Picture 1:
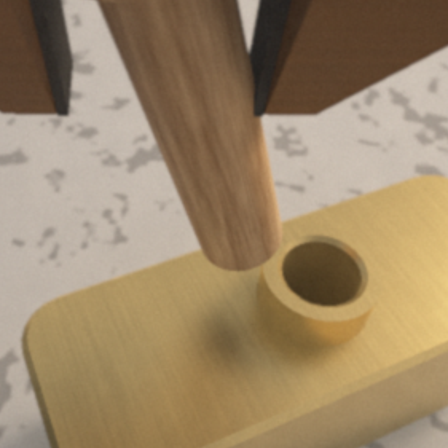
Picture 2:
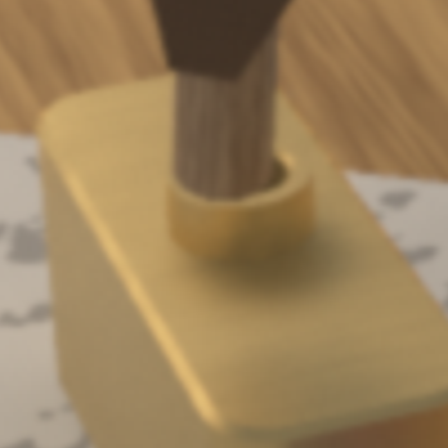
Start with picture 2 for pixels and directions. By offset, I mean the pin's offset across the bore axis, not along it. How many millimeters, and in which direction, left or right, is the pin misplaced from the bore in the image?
2.2 mm, left
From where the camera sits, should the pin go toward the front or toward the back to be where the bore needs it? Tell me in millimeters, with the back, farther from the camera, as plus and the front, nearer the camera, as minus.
+15.0 mm
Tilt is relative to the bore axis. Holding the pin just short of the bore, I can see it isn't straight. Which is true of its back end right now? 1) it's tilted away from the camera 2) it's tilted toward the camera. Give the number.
2
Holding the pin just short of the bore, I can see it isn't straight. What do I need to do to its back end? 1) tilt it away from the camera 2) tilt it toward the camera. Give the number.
1
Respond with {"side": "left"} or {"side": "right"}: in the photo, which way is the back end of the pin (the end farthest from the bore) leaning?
{"side": "right"}
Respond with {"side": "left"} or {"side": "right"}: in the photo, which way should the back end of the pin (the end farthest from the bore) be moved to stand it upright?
{"side": "left"}
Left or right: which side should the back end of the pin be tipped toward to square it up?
Left
